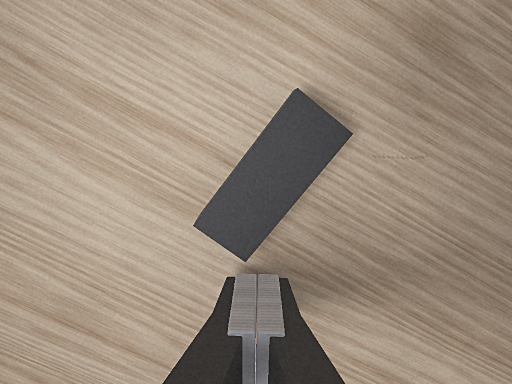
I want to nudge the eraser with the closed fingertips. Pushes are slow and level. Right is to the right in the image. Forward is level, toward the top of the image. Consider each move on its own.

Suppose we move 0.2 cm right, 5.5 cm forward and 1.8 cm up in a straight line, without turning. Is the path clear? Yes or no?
No

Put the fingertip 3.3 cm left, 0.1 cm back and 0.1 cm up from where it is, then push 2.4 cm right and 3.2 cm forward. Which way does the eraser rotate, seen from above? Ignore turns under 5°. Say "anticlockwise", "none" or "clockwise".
none

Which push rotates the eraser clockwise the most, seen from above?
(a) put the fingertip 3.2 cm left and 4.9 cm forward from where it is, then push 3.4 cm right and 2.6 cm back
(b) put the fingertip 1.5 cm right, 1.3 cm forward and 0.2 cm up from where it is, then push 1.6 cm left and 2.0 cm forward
(b)

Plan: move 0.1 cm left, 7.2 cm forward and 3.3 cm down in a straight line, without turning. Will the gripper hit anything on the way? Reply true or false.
true

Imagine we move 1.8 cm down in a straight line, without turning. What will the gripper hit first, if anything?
The table

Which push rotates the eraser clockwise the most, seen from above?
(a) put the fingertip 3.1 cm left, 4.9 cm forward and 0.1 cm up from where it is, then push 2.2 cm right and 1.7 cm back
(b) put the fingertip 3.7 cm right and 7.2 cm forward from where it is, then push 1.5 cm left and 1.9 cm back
(b)
